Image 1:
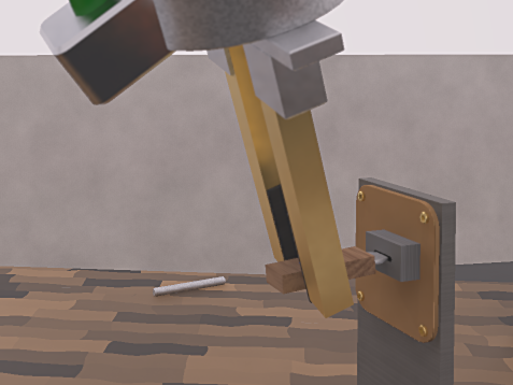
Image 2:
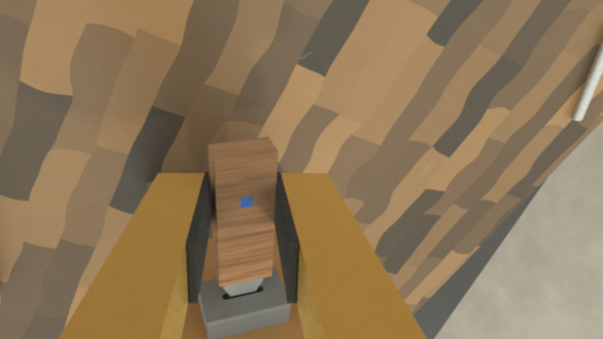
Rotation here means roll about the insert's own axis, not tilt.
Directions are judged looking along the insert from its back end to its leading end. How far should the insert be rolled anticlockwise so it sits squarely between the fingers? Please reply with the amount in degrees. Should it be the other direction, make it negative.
-15
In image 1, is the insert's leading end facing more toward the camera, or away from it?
Away
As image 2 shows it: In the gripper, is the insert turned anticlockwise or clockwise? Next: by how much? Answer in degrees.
15° anticlockwise
